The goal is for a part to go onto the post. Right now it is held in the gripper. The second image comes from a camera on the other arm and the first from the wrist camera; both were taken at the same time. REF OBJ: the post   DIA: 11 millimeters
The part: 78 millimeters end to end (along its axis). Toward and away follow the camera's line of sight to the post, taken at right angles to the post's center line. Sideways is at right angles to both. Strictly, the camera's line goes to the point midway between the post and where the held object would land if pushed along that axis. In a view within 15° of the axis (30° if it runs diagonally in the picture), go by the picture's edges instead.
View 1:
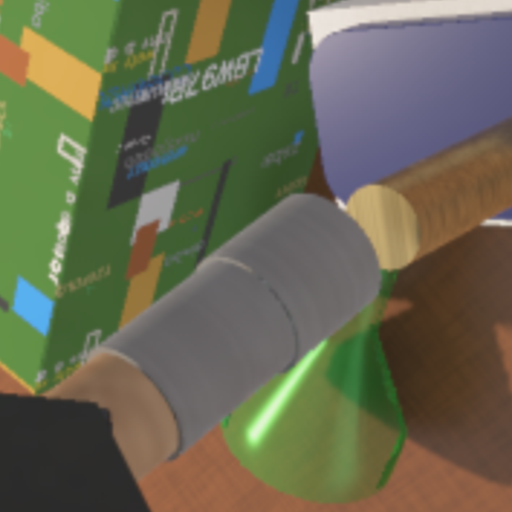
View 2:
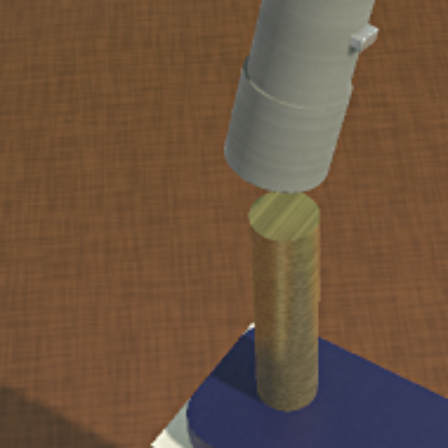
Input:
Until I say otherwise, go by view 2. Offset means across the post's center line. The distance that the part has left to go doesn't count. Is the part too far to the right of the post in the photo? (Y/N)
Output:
N

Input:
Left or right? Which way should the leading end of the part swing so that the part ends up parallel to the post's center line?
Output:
Right
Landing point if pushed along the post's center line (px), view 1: (385, 220)
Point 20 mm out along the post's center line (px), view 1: (282, 278)
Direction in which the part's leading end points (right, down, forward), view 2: [-0.20, 0.71, 0.67]

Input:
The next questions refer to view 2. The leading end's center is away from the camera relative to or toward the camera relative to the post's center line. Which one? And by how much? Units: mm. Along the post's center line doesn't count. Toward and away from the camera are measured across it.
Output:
0.4 mm toward
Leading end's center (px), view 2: (275, 160)
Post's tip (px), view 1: (381, 227)
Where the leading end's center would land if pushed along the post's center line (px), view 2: (276, 217)
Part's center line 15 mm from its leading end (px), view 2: (298, 75)

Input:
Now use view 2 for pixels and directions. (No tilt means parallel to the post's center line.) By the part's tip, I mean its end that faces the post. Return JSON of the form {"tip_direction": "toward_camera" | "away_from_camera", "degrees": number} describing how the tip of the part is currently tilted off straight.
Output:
{"tip_direction": "toward_camera", "degrees": 7}
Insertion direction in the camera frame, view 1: [0.73, -0.29, 0.62]
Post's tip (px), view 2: (284, 215)
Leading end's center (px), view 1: (327, 249)
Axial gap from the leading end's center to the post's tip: 12.0 mm
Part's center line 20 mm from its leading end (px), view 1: (213, 340)
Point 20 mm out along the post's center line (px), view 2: (282, 117)

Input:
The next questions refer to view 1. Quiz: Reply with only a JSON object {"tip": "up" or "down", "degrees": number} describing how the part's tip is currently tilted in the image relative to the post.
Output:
{"tip": "up", "degrees": 9}

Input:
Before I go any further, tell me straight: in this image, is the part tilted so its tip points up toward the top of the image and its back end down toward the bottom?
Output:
Yes
